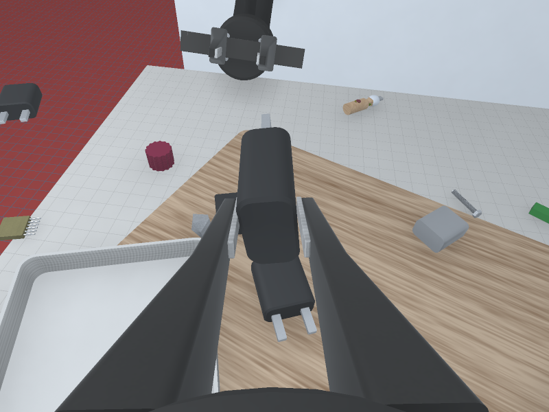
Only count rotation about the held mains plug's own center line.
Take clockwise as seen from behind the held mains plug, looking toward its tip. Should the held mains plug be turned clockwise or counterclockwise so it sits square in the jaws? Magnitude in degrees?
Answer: clockwise, 6 deg
